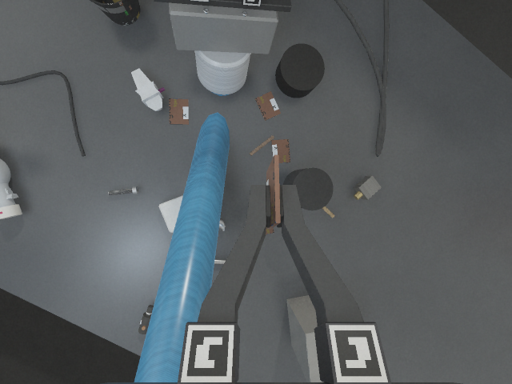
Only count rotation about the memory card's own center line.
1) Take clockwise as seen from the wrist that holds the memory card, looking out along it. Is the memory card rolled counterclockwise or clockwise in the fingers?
clockwise
